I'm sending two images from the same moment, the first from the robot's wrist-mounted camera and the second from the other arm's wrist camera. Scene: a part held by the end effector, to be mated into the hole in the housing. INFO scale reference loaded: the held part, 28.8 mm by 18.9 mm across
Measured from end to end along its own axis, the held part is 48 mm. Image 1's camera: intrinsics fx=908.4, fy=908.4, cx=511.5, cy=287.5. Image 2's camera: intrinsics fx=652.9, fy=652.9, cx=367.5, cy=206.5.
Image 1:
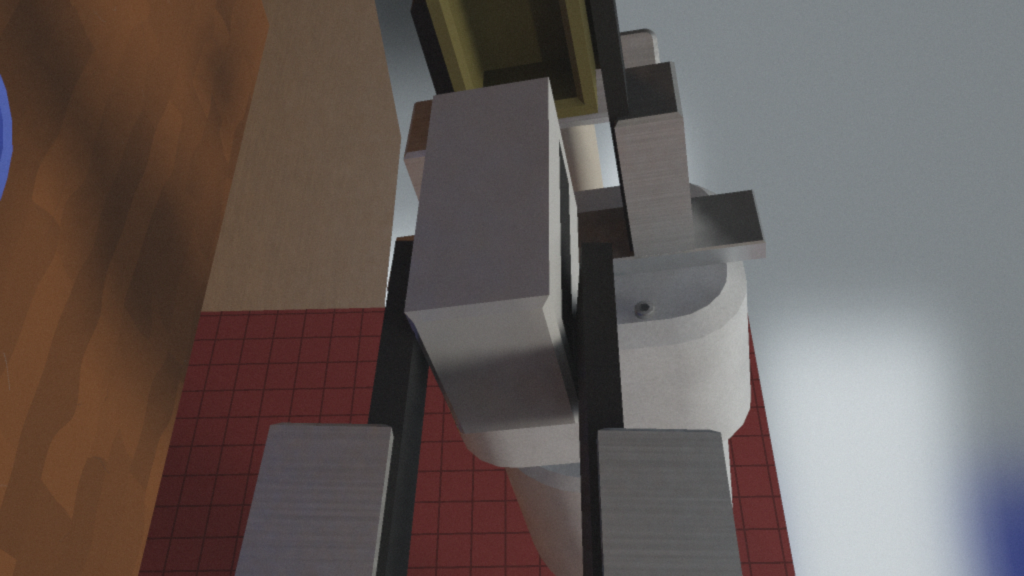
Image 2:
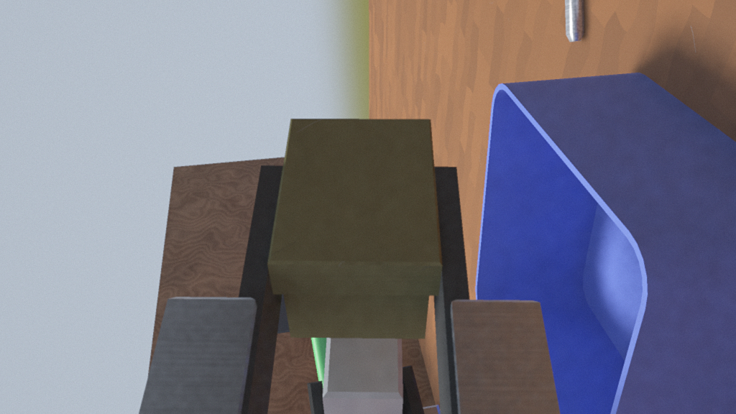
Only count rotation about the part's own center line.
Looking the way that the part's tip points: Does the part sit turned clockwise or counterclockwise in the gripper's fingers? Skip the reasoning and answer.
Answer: Counterclockwise
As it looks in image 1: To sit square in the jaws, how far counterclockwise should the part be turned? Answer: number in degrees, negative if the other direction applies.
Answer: -12
